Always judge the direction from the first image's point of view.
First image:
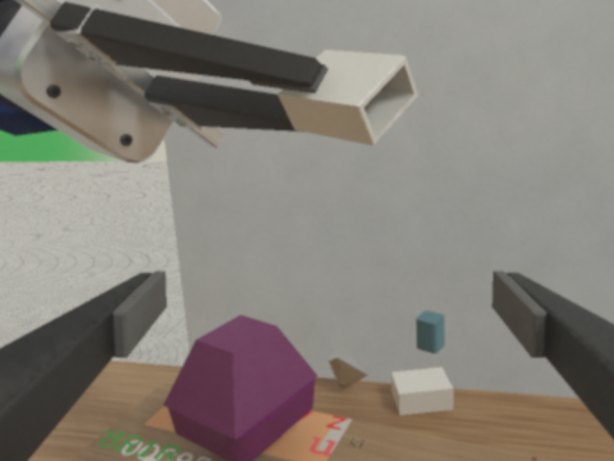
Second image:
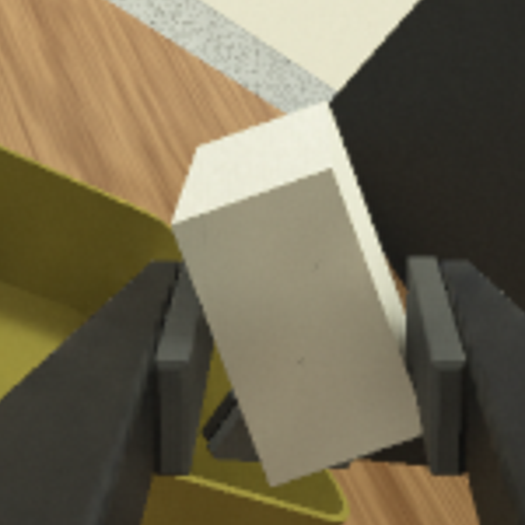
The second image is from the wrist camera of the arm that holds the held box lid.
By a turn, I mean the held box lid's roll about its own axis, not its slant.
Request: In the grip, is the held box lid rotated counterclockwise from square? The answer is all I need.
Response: No
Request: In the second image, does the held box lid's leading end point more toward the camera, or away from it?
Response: Away
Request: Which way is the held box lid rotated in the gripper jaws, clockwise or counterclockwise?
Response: Clockwise
